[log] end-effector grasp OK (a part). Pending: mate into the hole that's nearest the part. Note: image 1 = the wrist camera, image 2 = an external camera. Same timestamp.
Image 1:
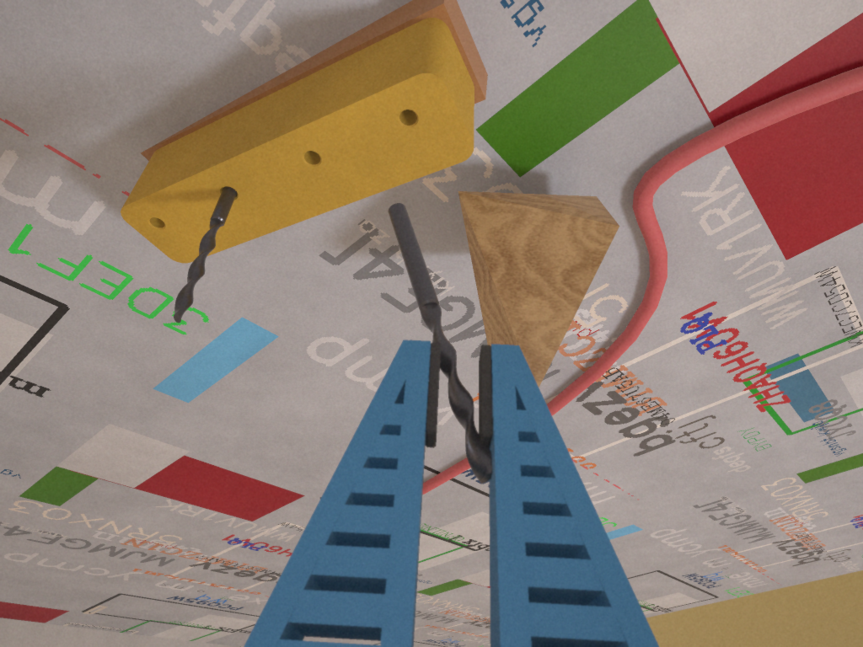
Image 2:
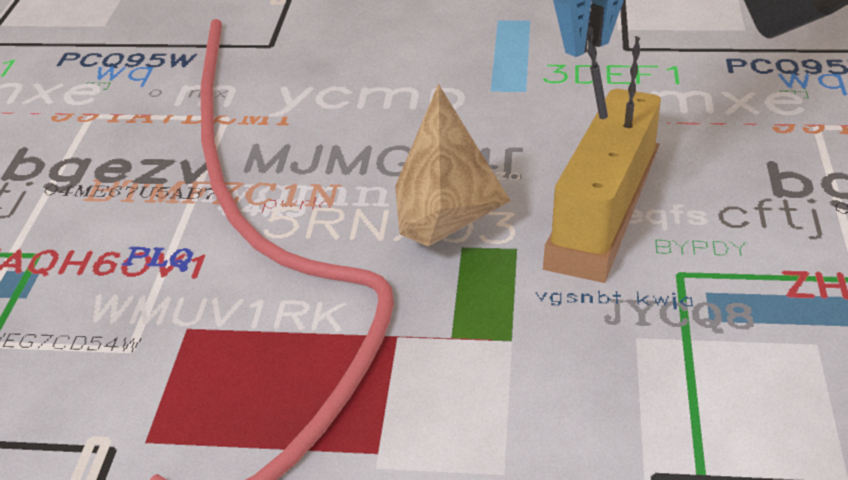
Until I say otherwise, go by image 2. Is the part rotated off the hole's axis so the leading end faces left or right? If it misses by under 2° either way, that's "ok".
right
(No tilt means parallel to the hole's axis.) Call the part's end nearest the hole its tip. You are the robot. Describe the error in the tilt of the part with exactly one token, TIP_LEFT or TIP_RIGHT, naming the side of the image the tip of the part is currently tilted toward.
TIP_RIGHT
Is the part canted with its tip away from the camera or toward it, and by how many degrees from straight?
Tip away from the camera, 14°
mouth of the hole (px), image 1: x=408, y=118
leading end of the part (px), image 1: x=396, y=209
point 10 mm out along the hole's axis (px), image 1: x=404, y=145
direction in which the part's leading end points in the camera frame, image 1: [-0.26, -0.78, 0.57]
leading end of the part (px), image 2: x=603, y=117
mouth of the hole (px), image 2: x=597, y=184
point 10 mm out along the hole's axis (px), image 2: x=599, y=162
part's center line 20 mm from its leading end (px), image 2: x=596, y=76
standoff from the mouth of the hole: 30 mm
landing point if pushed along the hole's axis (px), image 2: x=597, y=184
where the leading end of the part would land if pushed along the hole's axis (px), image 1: x=408, y=118
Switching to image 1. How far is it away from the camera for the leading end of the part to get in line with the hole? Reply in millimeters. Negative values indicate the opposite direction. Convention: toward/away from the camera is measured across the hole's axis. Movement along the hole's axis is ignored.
0
